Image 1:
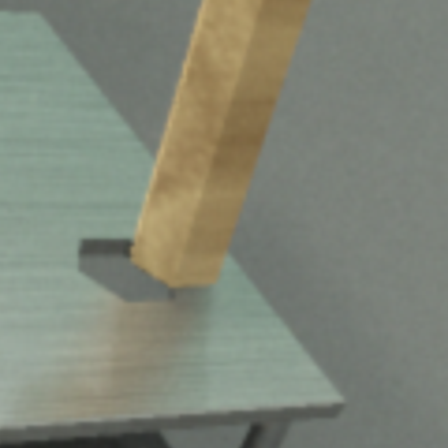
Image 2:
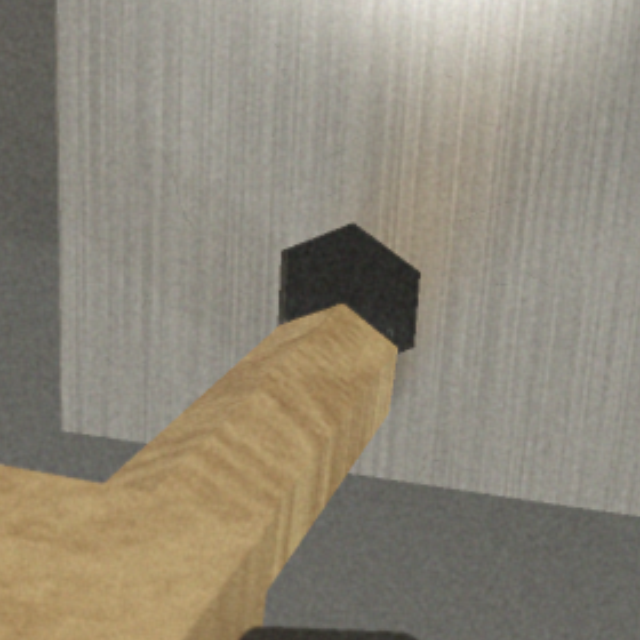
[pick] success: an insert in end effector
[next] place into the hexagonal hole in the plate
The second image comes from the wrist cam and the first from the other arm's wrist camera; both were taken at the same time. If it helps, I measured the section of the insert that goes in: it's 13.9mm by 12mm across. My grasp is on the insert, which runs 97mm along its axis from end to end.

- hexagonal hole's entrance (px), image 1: [127, 269]
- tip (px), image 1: [173, 263]
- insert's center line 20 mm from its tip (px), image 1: [213, 137]
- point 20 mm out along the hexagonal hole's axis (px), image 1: [177, 142]
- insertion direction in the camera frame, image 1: [-0.32, 0.67, 0.68]
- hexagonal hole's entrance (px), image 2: [348, 299]
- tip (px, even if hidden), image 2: [336, 367]
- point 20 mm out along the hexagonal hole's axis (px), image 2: [300, 366]
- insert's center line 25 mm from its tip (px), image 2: [275, 437]
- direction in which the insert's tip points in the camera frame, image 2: [0.01, -0.33, 0.94]
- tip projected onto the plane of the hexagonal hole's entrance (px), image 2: [339, 363]
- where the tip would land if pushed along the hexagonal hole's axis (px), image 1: [170, 270]
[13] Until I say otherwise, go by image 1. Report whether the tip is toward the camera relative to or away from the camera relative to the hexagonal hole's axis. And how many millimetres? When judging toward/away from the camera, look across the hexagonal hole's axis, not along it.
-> 4.1 mm away
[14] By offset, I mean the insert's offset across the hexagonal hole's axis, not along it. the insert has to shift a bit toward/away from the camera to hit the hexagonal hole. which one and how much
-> toward, 4.1 mm
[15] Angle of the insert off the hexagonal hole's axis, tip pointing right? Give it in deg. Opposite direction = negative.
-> 4
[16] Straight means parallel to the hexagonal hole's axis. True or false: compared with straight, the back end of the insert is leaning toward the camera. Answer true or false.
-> true
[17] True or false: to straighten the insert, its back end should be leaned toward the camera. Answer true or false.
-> false
